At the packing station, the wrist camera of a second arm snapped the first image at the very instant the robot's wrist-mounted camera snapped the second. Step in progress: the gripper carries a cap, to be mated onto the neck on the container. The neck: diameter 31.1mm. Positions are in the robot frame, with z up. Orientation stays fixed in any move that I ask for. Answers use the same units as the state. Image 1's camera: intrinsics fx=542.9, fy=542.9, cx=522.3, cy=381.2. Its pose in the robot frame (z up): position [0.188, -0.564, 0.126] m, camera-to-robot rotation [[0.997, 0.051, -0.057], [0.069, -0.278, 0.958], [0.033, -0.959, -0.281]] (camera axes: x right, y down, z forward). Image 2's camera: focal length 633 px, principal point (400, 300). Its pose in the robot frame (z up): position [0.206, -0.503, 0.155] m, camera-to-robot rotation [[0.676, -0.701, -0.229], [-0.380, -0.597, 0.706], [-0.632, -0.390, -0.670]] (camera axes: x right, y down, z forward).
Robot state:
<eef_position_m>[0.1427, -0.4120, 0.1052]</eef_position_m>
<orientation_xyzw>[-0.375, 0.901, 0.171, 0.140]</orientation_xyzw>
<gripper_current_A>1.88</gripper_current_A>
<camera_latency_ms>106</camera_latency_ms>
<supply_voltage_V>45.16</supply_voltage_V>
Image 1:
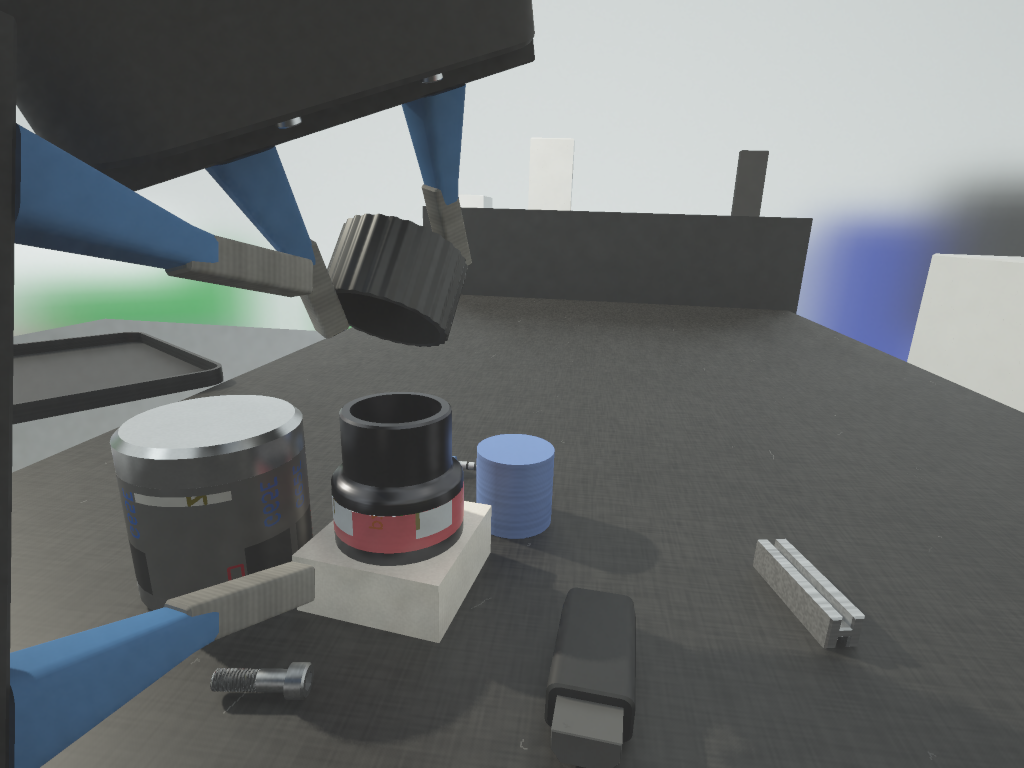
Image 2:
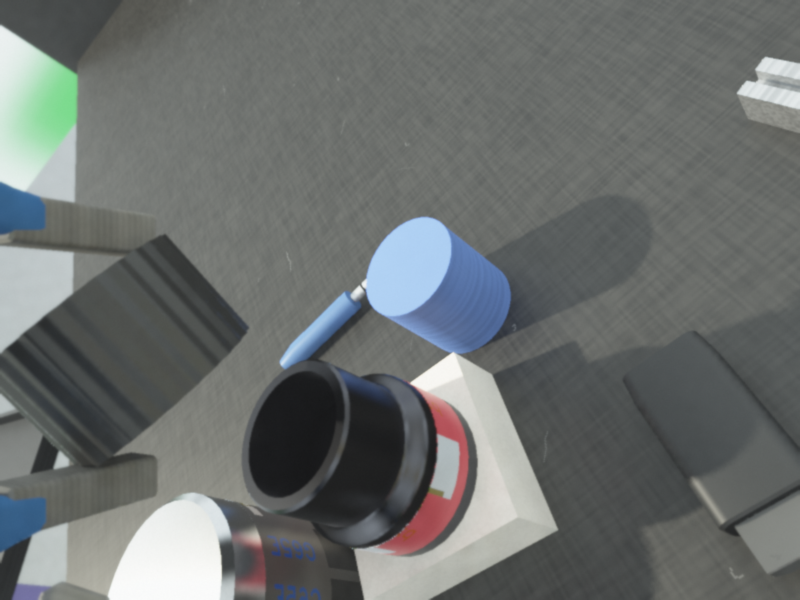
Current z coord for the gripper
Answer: 0.1052
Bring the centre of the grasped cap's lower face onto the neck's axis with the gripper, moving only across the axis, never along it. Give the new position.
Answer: [0.1469, -0.4167, 0.1052]
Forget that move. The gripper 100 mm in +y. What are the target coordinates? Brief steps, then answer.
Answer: Now at [0.1427, -0.4120, 0.1052]
Move by [0.0000, 0.1000, 0.0000]
x: 0.1427 + 0.0000 = 0.1427
y: -0.4120 + 0.1000 = -0.3120
z: 0.1052 + 0.0000 = 0.1052
So: [0.1427, -0.3120, 0.1052]
